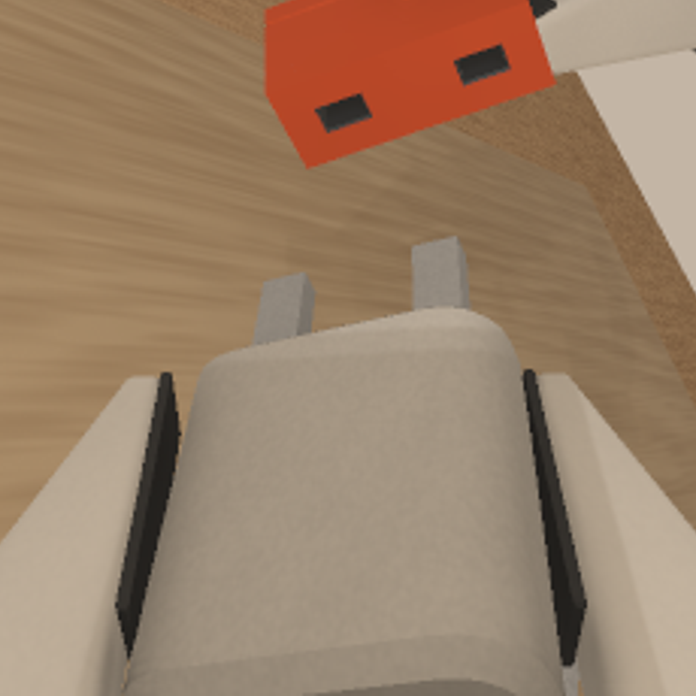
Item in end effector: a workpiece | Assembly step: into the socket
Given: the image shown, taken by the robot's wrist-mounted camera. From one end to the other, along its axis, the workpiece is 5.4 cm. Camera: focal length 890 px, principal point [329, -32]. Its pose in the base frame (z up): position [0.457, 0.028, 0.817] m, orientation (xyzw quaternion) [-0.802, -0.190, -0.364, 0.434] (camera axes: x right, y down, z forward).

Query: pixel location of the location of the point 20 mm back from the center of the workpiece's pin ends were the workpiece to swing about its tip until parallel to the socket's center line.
[379, 400]
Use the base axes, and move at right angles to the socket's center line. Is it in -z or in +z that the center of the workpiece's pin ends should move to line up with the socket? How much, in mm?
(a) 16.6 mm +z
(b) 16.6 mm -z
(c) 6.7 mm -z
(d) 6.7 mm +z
a
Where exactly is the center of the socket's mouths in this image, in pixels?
[412, 89]
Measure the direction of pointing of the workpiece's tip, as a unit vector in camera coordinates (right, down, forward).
[0.08, -0.45, 0.89]
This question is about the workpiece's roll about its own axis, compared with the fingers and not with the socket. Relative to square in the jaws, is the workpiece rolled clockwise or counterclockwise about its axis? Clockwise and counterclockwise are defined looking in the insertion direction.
Counterclockwise
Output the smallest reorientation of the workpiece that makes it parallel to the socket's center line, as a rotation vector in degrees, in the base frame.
[-4, 1, 8]
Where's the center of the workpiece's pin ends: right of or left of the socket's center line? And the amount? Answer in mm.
11.3 mm left
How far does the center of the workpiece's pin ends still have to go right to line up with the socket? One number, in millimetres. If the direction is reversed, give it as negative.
11.3
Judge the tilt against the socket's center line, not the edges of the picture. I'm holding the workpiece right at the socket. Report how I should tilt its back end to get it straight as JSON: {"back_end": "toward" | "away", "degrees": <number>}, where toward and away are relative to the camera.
{"back_end": "away", "degrees": 5}
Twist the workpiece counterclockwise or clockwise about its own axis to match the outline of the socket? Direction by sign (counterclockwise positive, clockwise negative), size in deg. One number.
0
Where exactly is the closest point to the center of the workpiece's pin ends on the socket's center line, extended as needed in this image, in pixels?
[434, 184]
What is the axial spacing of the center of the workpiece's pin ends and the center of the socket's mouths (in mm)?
19.9
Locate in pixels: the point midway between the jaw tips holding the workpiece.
[347, 401]
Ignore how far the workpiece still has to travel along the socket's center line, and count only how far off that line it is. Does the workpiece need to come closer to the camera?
Yes.
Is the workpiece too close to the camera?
No.
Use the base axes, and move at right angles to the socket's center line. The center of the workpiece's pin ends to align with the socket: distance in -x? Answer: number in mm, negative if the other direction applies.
5.1
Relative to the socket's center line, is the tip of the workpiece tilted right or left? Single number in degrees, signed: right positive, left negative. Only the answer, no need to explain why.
8
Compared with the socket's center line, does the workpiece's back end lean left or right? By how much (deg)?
8 degrees left
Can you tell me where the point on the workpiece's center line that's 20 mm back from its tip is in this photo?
[355, 394]
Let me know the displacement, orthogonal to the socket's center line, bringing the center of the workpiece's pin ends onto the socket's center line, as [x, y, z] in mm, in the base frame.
[-5.1, 1.2, 16.6]
